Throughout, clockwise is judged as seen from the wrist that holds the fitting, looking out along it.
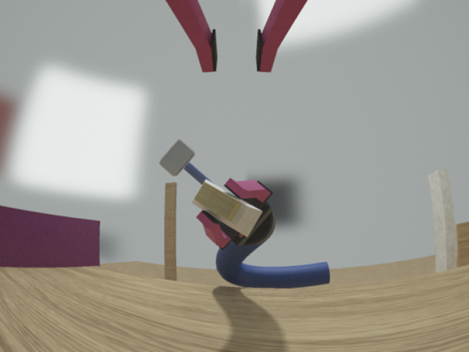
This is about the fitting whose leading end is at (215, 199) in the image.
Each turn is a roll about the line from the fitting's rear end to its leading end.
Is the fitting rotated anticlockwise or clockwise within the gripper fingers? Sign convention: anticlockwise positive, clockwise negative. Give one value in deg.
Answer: -11
